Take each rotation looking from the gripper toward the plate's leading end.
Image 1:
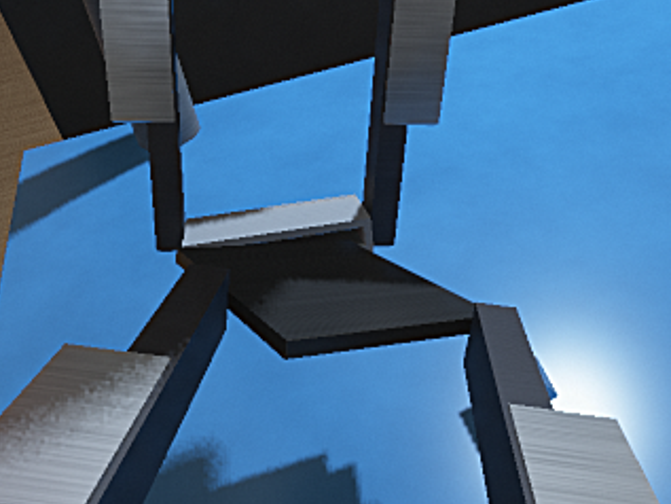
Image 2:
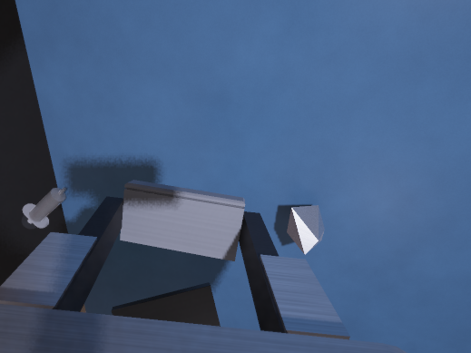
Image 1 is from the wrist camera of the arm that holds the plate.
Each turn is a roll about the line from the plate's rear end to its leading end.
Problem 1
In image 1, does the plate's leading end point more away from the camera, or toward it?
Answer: Away

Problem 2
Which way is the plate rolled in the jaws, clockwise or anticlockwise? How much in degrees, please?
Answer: Anticlockwise, 2.1°

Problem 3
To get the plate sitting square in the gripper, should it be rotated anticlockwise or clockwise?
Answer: Clockwise
